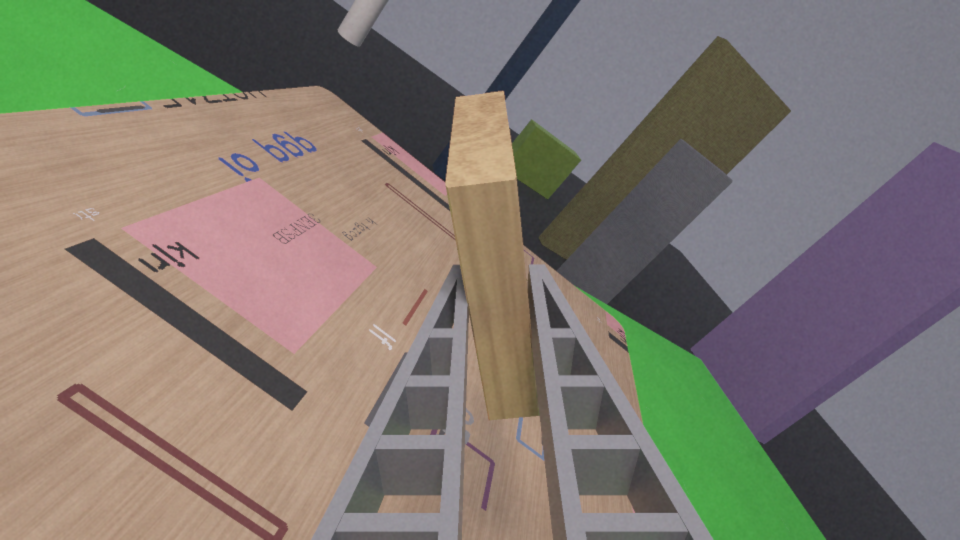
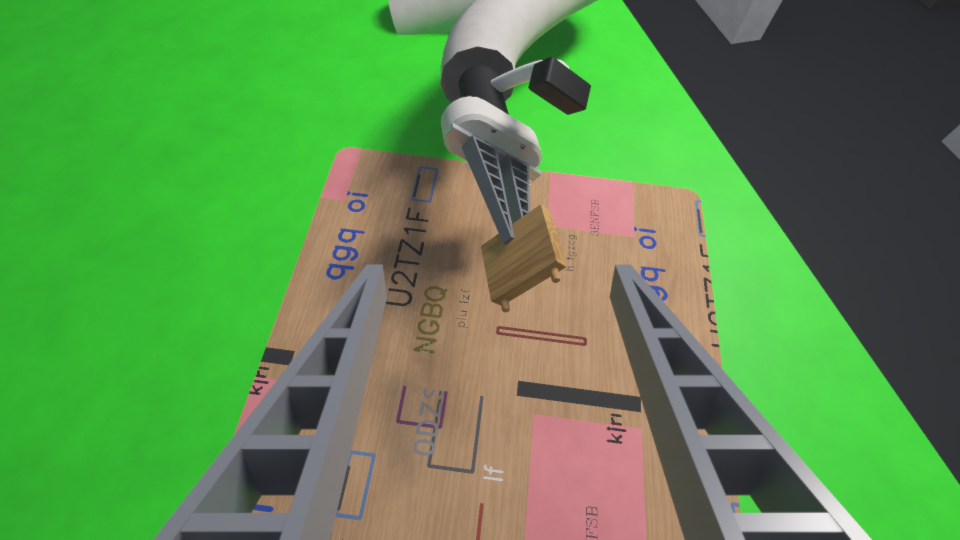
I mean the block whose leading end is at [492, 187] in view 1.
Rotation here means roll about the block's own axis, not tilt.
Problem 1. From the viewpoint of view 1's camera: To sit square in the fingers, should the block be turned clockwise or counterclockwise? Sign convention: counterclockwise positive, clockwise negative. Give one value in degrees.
-7

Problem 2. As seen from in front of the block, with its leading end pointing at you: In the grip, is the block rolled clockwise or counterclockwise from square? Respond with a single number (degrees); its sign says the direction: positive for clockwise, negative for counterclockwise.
7

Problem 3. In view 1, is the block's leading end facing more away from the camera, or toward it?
away

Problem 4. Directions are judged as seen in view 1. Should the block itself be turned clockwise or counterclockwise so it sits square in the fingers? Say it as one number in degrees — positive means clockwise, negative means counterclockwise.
7

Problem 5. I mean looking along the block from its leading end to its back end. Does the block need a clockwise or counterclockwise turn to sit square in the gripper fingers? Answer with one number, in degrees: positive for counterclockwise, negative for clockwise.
7
